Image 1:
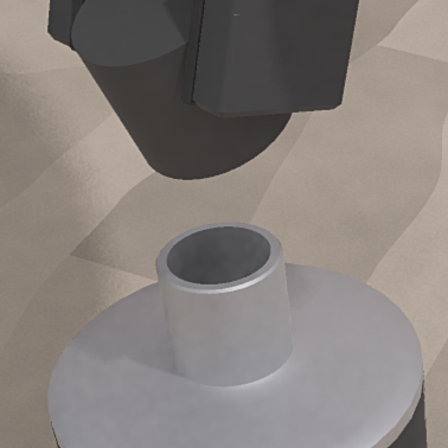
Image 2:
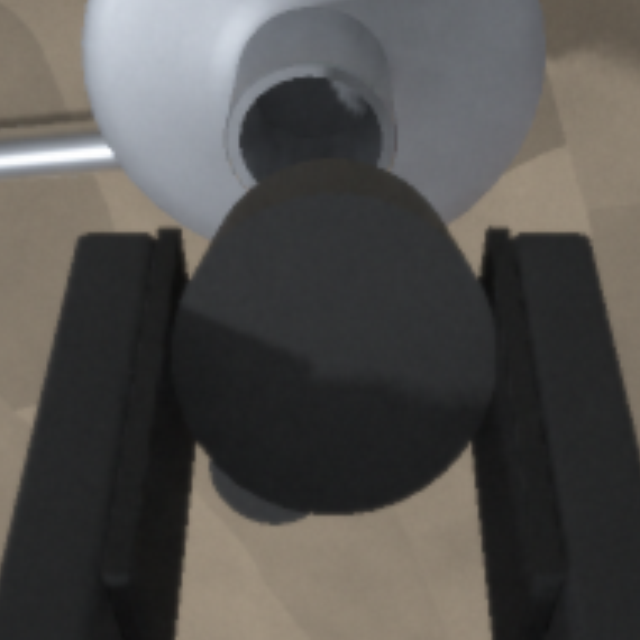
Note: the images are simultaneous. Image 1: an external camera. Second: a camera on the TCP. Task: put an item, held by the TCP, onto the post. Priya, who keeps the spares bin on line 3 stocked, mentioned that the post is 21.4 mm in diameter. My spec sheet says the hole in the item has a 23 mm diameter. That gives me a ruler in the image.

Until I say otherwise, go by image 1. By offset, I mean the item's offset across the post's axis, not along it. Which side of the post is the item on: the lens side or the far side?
the far side
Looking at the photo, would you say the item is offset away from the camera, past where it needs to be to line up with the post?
Yes
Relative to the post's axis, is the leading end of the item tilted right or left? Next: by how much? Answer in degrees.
17° right
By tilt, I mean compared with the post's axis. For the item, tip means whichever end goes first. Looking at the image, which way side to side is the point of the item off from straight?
Right
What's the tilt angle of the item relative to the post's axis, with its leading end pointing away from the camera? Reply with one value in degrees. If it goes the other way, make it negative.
+12
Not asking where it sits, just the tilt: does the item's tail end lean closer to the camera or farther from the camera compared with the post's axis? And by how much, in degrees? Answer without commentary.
12° closer
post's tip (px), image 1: (218,254)
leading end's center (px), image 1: (218,119)
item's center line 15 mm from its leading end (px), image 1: (179,49)
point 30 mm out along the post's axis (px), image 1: (194,91)
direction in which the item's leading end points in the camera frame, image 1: [0.33, 0.61, 0.72]
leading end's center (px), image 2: (332,284)
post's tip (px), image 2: (310,142)
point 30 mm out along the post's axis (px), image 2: (305,282)
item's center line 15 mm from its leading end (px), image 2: (333,324)
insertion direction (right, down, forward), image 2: [0.00, -0.39, 0.92]
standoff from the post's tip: 22 mm
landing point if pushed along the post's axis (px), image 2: (332,182)
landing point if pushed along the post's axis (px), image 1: (234,235)
